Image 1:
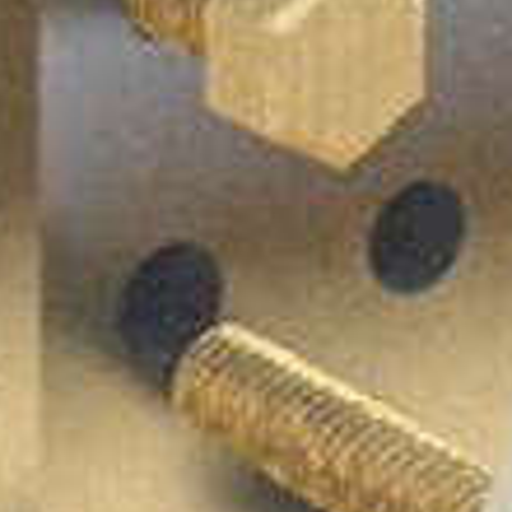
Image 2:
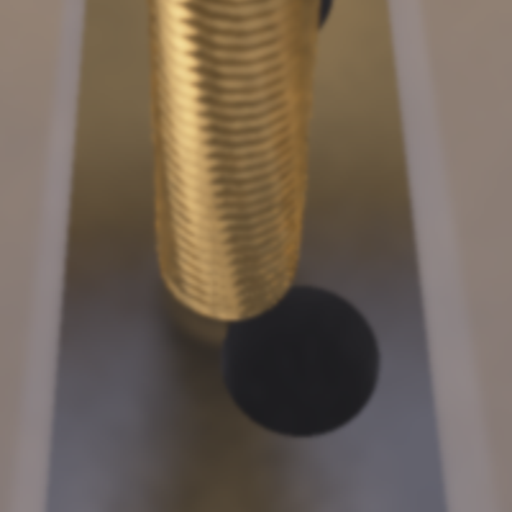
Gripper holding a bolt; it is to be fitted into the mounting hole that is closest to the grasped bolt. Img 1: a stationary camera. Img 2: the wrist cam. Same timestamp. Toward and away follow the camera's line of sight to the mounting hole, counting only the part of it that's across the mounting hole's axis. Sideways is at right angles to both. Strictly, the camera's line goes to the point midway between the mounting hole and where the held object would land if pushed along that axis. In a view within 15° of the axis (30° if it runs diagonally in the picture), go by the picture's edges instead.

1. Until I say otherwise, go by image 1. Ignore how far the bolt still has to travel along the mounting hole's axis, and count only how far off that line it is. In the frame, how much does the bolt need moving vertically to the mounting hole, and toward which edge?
4.0 mm, toward the top edge
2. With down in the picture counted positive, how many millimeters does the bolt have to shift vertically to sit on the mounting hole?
-4.0 mm
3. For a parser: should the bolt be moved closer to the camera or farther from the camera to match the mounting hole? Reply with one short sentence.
It should be moved closer to the camera.
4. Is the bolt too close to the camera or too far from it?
Too far
